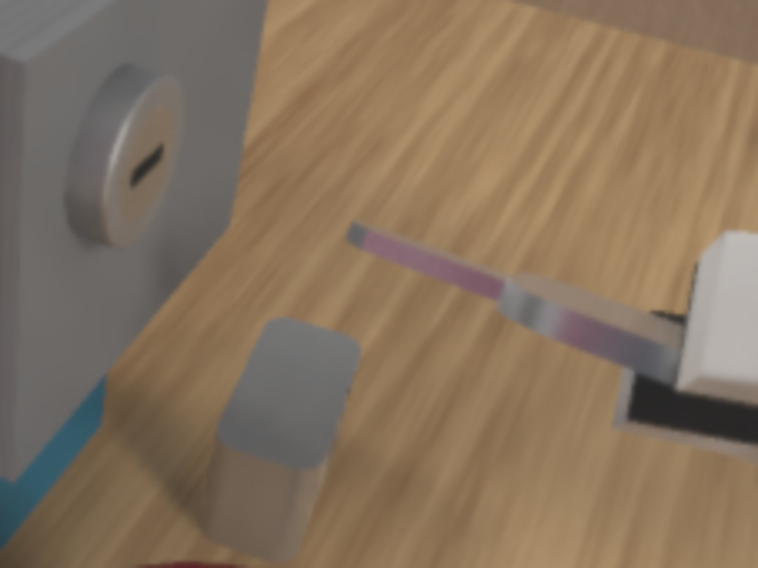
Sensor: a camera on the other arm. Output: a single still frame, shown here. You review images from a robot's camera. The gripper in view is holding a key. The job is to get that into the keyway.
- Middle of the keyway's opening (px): (147, 165)
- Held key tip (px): (351, 229)
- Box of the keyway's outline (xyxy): [129, 140, 164, 190]
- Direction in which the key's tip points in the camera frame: [-0.84, -0.39, 0.38]
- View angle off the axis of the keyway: 70°
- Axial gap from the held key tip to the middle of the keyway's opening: 25.8 mm
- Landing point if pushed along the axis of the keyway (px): (162, 167)

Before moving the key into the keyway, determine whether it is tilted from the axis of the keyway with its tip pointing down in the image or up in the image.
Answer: Up

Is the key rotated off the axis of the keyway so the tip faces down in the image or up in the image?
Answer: Up

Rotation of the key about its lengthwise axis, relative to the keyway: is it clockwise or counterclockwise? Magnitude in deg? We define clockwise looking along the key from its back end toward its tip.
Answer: Clockwise, 26°

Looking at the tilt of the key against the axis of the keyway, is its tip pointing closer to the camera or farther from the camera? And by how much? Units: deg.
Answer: Farther, 4°

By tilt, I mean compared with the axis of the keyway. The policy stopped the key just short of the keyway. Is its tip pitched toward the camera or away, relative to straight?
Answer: Its tip is pitched away from the camera.

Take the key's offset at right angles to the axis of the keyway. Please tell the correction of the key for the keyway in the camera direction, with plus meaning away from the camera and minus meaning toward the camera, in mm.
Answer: -6.1 mm

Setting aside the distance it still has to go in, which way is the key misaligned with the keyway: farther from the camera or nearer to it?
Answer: Farther

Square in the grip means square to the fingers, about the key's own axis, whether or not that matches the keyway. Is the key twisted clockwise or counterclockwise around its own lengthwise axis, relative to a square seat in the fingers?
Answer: Counterclockwise
